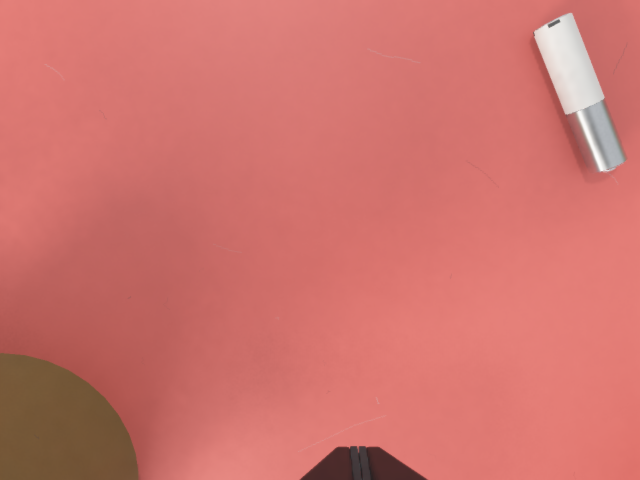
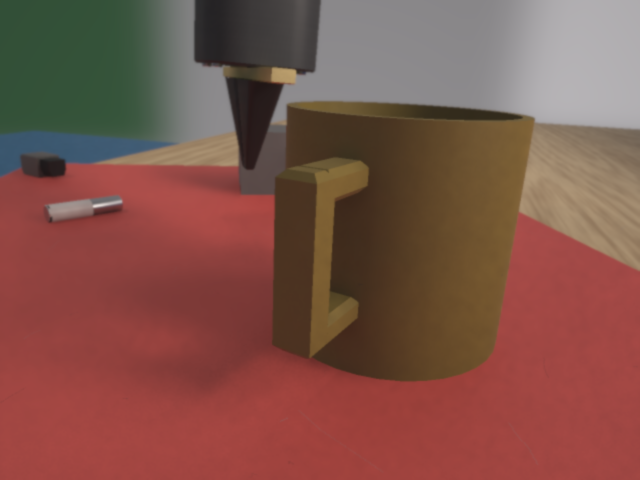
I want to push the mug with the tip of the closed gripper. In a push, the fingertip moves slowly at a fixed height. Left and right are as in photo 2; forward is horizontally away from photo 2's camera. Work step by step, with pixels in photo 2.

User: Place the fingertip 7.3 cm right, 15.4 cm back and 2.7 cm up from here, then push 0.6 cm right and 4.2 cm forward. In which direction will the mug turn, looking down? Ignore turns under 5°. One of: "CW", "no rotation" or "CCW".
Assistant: Center of mass: (387, 243)
Path: (473, 188) to (454, 159)
Looking along the push, its line passes 1.8 cm right of the center of mass.
Pushing on the right turns it counterclockwise.
Answer: CCW
